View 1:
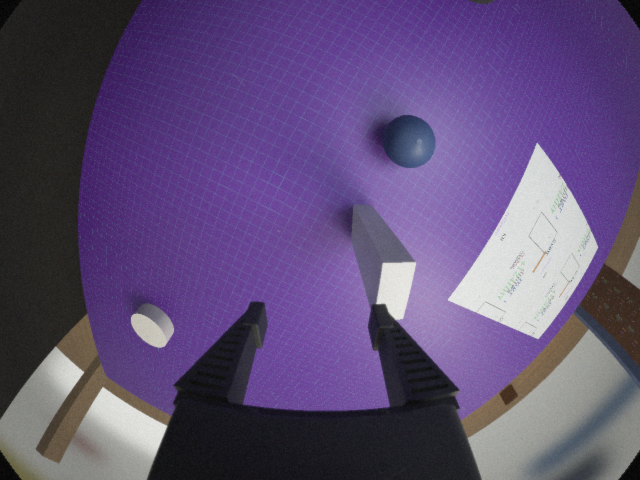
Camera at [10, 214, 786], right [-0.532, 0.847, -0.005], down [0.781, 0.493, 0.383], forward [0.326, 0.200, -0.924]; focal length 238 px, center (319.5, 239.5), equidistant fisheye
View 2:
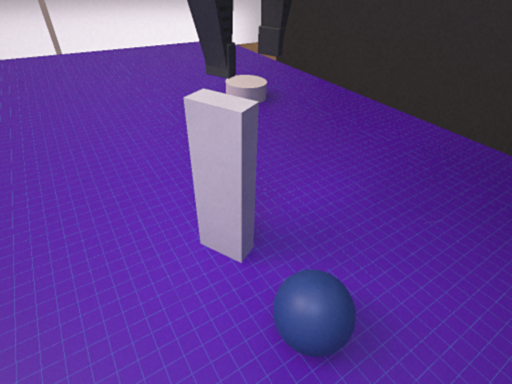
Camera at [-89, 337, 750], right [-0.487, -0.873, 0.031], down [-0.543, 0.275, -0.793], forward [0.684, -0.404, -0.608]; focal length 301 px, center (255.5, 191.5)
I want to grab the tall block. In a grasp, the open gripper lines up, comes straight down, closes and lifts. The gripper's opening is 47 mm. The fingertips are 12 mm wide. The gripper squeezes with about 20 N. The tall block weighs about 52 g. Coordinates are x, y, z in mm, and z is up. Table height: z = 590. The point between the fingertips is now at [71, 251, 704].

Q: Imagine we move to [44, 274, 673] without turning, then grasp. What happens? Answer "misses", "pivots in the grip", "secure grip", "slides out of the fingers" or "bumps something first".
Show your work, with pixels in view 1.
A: Open fingertips: [337, 263] and [418, 263]
Their height above the table: 83 mm
Way in: clear.
The fingers overlap it by 22 mm from their tips.
Width at the pads: 15 mm
Once gripped, the pads press on it head-on.
Weight: about 52 g
Center of mass: [373, 248], 5 mm horizontally from the middle of where it's gripped
The pads can hold that.
Answer: secure grip

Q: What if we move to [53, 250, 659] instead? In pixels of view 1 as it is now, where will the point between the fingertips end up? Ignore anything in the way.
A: [333, 244]

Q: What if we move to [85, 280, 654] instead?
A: [343, 299]

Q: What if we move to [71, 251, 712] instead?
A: [317, 327]

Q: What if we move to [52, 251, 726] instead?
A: [346, 324]

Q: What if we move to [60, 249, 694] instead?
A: [327, 285]

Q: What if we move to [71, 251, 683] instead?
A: [318, 290]

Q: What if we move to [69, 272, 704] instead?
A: [357, 330]

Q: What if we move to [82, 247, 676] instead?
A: [302, 293]
